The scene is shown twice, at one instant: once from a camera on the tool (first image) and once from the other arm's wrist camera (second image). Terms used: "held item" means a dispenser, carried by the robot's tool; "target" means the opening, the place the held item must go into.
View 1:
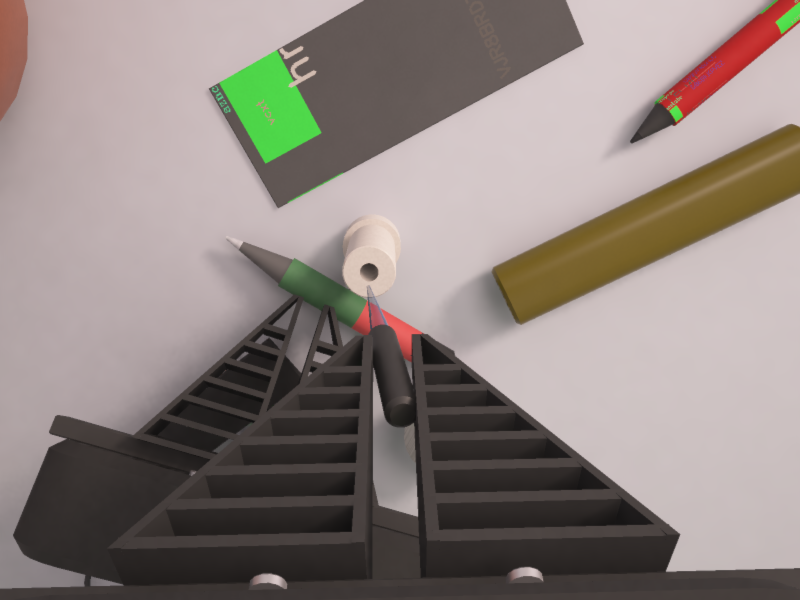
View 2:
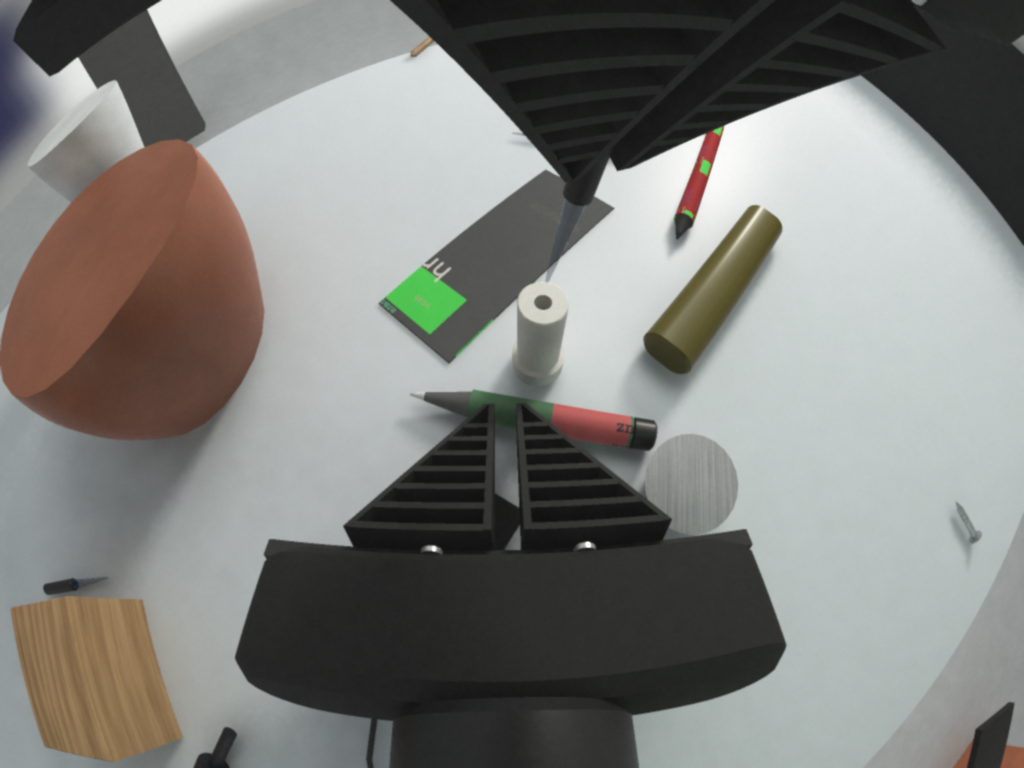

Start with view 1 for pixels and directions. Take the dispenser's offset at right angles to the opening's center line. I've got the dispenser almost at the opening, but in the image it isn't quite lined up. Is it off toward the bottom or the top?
bottom
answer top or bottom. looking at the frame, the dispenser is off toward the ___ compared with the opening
bottom
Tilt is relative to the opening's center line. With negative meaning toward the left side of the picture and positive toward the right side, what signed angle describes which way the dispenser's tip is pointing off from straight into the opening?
-7°
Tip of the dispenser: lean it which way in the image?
Right
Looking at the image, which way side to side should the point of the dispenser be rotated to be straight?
Right
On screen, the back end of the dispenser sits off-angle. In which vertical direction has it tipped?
Down
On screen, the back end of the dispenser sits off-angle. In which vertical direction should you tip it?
Up
